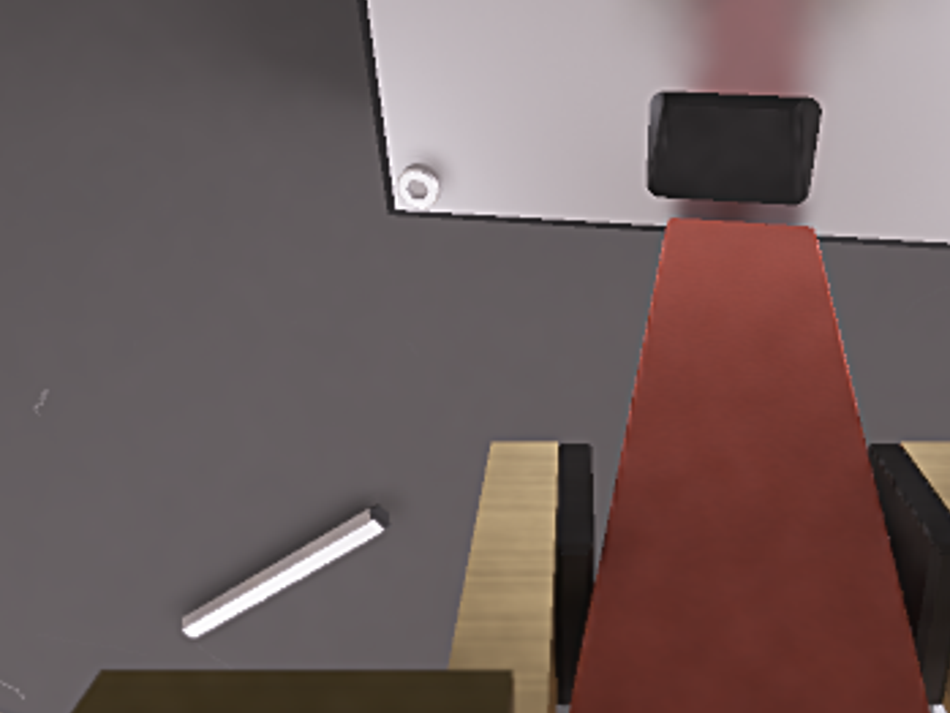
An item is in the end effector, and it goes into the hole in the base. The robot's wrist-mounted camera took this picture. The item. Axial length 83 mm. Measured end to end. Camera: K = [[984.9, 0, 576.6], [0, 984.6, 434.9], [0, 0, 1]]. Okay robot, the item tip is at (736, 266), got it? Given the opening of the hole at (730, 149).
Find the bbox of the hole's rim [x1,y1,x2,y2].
[645, 90, 824, 206]
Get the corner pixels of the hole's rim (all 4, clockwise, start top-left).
(649, 90), (824, 97), (807, 206), (645, 196)
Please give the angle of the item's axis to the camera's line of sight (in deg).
19.1°
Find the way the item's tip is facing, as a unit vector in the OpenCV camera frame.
[0.14, -0.48, 0.87]
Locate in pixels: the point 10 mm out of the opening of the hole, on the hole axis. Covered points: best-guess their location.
(728, 188)
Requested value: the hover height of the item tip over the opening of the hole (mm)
7.1 mm
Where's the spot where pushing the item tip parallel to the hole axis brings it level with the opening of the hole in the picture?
(737, 237)
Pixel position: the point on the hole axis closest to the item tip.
(729, 176)
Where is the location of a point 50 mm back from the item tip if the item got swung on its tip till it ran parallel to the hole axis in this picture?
(723, 591)
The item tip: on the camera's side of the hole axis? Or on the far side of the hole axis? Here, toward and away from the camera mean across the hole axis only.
far side
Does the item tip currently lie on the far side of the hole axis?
yes
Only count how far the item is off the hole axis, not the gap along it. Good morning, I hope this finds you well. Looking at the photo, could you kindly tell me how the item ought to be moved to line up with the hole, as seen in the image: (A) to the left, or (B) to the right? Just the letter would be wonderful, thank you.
A
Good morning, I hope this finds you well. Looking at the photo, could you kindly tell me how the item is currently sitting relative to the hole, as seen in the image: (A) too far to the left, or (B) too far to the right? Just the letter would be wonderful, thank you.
B
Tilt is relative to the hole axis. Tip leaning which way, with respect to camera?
Away from the camera.
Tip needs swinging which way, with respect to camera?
Toward the camera.
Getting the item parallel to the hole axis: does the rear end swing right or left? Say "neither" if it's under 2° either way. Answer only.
neither
